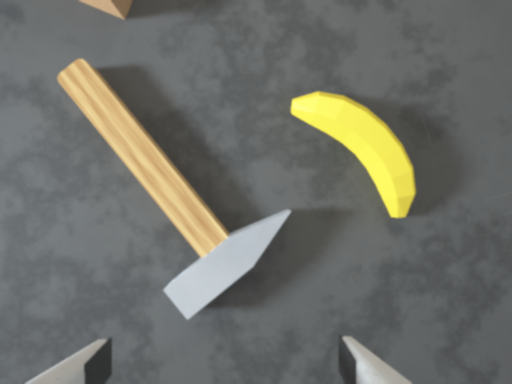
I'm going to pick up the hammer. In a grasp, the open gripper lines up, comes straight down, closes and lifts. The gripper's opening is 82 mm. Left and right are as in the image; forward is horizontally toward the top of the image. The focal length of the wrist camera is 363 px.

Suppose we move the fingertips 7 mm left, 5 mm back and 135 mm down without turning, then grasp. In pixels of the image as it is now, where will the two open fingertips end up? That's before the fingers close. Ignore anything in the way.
(174, 279) and (285, 278)

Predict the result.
A finger hits the hammer on the way in.
